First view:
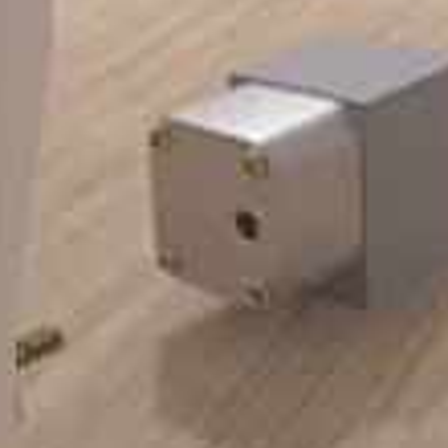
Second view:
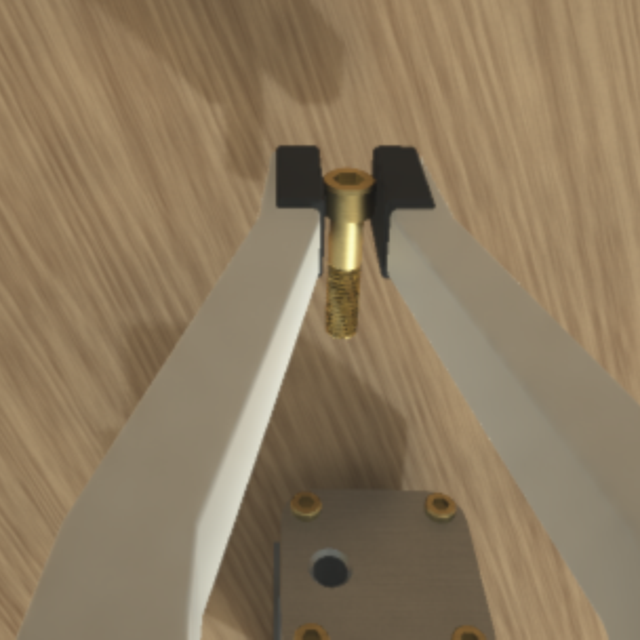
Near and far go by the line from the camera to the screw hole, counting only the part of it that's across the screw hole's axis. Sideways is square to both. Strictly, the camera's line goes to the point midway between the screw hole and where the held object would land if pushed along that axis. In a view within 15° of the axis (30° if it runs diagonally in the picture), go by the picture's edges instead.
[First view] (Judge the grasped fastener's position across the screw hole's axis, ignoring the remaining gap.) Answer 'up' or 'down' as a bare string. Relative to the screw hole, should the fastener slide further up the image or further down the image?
up
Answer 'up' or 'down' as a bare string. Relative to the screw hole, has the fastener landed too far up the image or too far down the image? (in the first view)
down
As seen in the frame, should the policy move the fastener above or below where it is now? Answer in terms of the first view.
Above
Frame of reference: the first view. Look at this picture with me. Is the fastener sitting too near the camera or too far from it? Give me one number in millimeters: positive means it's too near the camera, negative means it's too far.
-2.8 mm
